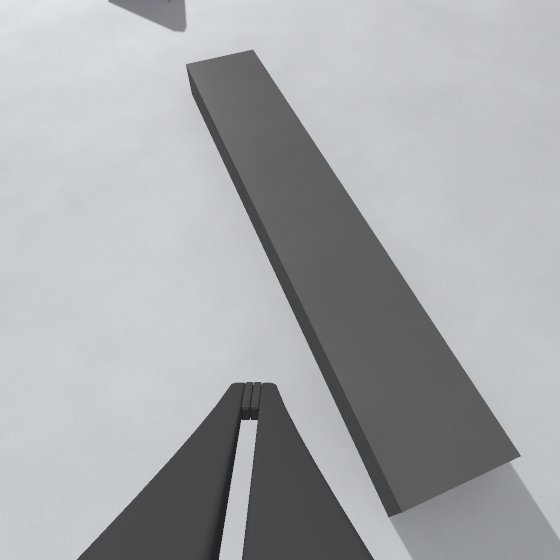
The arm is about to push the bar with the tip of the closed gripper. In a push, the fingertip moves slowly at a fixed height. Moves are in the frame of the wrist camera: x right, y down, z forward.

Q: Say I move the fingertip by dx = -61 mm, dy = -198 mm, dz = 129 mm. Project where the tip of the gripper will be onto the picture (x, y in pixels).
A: (169, 22)

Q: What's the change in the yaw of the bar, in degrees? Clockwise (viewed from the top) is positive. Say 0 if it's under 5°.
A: 0
